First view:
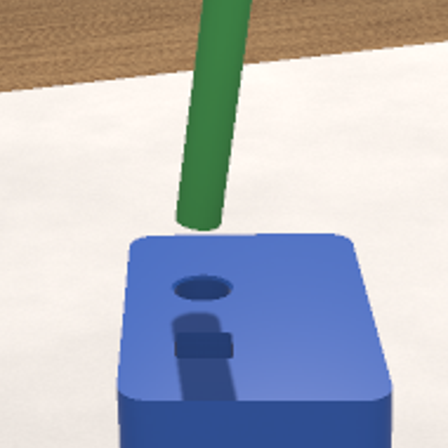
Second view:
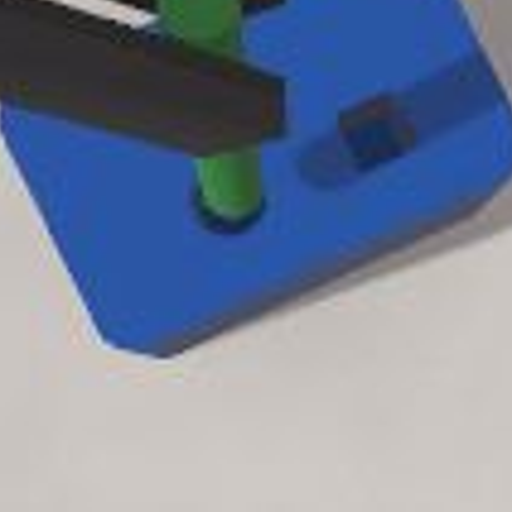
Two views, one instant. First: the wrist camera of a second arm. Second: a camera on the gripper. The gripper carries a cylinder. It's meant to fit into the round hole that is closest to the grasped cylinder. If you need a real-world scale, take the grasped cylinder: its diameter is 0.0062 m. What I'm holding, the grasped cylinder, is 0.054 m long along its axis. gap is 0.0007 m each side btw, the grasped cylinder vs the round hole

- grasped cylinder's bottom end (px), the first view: (198, 220)
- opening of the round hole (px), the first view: (202, 287)
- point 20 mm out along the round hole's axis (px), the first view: (198, 151)
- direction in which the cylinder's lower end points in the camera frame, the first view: [-0.07, 0.93, 0.36]
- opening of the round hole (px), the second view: (230, 199)
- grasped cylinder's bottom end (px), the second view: (233, 189)
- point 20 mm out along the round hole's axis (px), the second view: (221, 178)
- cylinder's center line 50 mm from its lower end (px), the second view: (201, 21)
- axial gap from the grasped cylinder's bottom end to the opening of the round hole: 10 mm
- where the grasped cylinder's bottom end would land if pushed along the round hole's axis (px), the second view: (237, 199)
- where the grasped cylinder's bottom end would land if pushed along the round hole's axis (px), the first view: (200, 289)
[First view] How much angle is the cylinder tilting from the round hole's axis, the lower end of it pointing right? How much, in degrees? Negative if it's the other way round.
-8.3
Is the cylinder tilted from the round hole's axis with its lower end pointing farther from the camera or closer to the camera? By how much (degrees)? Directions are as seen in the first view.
farther, 3.4 degrees
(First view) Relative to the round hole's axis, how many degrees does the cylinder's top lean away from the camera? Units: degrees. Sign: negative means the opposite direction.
-3.4
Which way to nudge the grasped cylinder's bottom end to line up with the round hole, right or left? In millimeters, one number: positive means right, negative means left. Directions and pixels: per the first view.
0
